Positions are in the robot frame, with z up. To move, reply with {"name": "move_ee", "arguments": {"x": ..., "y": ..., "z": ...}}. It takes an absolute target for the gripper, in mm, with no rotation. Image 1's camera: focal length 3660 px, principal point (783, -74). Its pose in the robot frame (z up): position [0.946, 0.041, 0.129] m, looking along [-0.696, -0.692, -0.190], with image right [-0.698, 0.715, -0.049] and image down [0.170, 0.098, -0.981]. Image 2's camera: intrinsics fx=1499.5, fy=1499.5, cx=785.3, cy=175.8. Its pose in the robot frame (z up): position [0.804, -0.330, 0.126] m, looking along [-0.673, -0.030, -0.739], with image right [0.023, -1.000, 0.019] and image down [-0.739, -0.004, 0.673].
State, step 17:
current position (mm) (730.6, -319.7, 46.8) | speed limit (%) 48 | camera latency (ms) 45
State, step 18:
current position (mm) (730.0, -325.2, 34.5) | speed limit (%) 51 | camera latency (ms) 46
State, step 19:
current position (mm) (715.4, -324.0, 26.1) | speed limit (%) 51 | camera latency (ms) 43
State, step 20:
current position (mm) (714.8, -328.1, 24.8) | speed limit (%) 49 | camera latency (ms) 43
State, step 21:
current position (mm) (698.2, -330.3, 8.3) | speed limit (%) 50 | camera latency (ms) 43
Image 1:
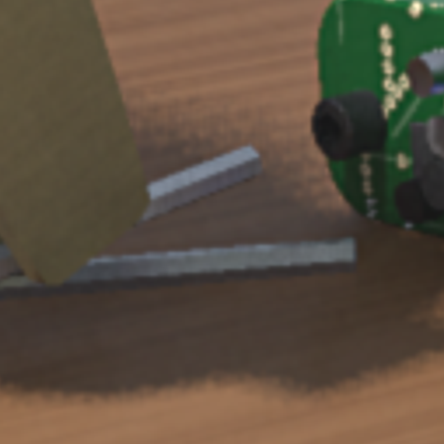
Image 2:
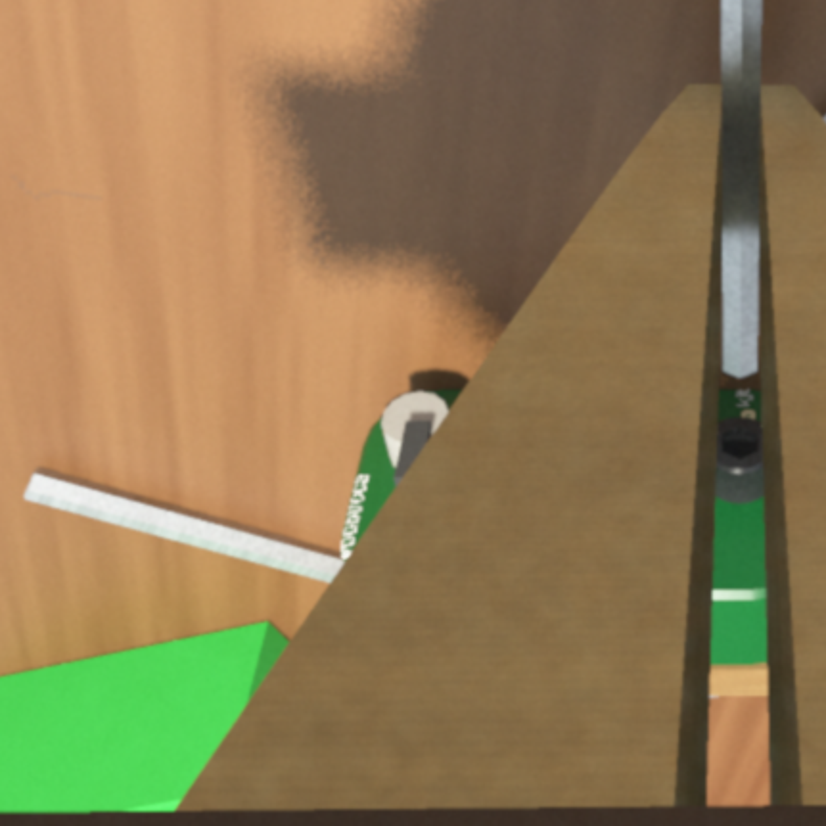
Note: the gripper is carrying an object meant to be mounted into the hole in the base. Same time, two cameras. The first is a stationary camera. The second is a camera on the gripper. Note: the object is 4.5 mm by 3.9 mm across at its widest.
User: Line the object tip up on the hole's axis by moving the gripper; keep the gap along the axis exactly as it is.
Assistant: {"name": "move_ee", "arguments": {"x": 698.2, "y": -330.3, "z": 9.6}}
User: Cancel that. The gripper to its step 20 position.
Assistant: {"name": "move_ee", "arguments": {"x": 714.8, "y": -328.1, "z": 24.8}}
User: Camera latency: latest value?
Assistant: 43 ms
